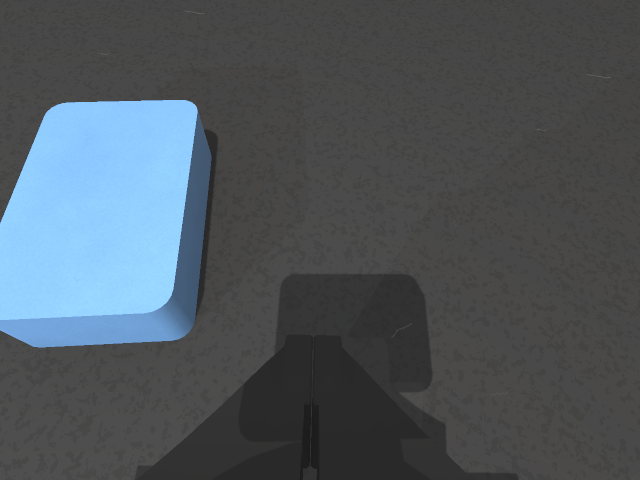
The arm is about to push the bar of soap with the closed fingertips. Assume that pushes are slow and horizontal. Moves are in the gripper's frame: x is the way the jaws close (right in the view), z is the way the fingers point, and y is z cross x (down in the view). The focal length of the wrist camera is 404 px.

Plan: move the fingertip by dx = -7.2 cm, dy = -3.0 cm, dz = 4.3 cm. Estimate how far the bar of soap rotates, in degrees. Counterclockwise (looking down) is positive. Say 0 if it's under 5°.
-26

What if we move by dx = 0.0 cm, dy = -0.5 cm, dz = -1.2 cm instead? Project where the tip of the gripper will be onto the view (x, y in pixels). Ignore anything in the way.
(312, 384)
